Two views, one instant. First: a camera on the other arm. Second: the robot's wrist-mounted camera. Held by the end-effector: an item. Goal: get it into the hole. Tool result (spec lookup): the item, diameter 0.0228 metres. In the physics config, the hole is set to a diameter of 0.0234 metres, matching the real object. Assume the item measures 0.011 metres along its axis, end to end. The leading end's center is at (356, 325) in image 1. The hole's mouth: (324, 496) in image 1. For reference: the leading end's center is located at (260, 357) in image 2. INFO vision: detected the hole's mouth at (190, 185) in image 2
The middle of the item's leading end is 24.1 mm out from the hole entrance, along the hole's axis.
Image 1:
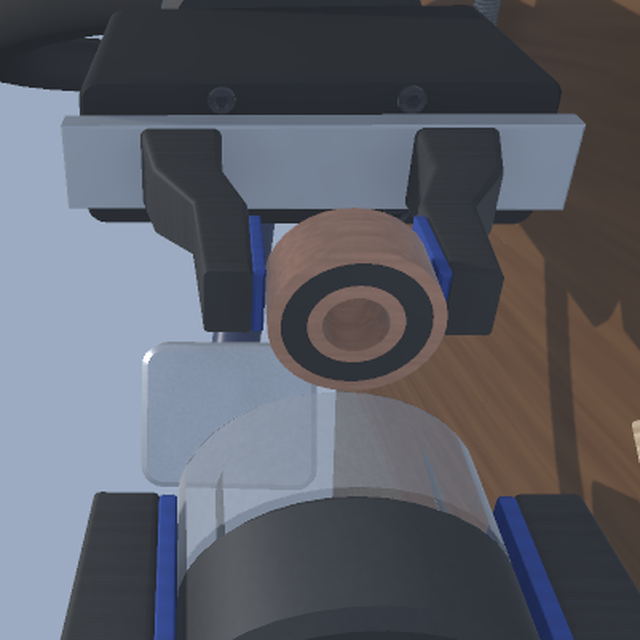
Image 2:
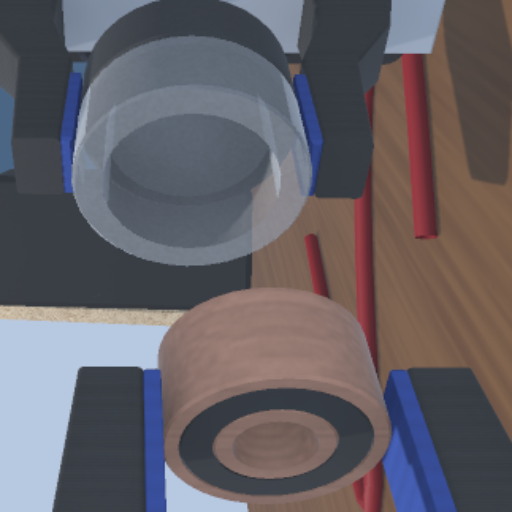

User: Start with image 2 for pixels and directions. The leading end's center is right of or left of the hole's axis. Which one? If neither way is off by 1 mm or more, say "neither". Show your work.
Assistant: Leading end at (260, 357), hole at (190, 185)
Gap along the axis ≈ 24.1 mm
Pushed straight in, it lands at (242, 208)
Its miss has a component of 49.5 px right
Scale that way ≈ 7.59 px/mm
Offset = 49.5 / 7.59 = 6.5 mm
=> Right
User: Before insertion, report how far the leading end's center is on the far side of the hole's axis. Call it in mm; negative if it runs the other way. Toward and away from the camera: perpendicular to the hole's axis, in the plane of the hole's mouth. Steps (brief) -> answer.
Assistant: Leading end at (260, 357), hole at (190, 185)
Gap along the axis ≈ 24.1 mm
Pushed straight in, it lands at (242, 208)
Its miss has a component of 27.5 px away from the camera
Scale that way ≈ 5.58 px/mm
Offset = 27.5 / 5.58 = 4.9 mm
=> 4.9
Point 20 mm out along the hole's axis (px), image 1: (302, 370)
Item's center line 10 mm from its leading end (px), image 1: (346, 280)
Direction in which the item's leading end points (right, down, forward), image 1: [-0.06, 0.56, -0.83]
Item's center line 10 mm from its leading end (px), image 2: (274, 439)
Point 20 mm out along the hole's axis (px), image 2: (196, 303)
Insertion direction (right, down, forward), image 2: [0.04, -0.61, 0.79]
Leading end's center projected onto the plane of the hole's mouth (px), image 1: (395, 471)
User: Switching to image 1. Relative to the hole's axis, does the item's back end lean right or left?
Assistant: Right
